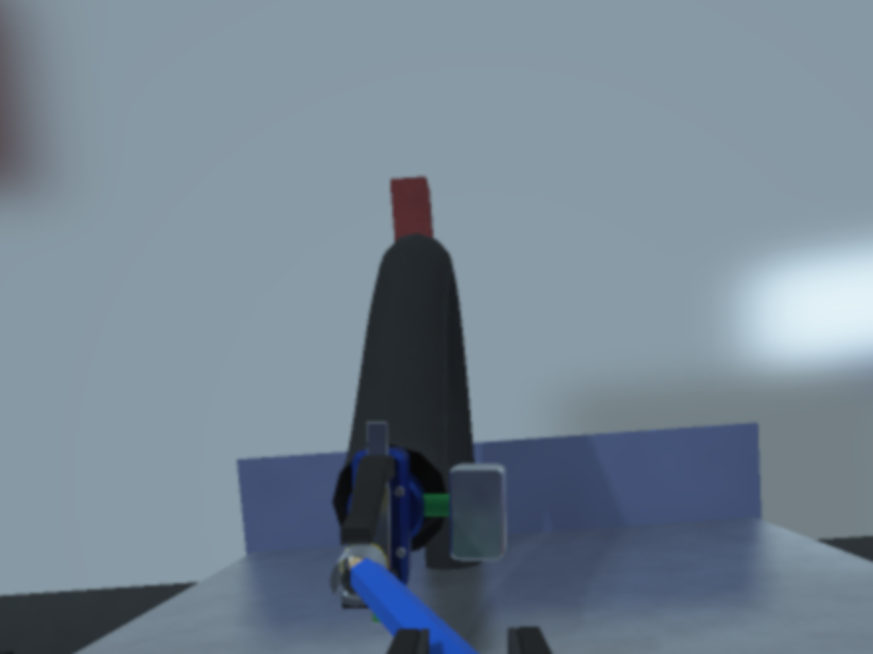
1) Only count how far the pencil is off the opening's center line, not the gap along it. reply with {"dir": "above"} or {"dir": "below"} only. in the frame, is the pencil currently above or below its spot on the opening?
{"dir": "above"}

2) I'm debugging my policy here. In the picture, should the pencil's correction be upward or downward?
Downward

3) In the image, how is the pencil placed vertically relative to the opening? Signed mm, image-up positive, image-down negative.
+13.8 mm

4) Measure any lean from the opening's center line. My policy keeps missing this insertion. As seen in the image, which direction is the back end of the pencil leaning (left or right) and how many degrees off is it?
Right, 18.8 degrees
